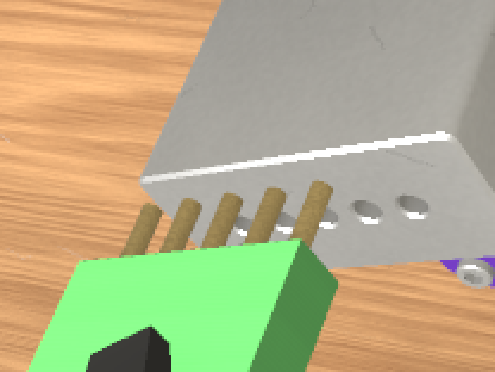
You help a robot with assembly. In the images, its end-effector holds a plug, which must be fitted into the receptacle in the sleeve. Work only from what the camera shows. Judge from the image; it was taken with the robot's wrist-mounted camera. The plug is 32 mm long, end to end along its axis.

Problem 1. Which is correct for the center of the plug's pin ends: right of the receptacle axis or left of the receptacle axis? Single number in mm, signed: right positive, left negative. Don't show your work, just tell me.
-8.4
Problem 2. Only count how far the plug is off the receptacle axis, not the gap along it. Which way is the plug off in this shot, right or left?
It's off to the left.
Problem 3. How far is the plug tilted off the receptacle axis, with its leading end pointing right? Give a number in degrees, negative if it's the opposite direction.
0
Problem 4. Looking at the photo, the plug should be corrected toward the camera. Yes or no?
No
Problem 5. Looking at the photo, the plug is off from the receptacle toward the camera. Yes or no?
Yes
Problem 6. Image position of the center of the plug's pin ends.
(233, 199)
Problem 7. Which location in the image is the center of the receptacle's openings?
(323, 216)
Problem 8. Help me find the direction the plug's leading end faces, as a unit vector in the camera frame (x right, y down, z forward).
[0.34, -0.87, 0.37]
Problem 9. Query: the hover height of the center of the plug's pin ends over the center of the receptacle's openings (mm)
4.8
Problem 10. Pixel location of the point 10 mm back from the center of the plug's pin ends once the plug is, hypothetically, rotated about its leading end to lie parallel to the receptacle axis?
(194, 290)
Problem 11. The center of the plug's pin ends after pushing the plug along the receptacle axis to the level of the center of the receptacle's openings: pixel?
(251, 157)
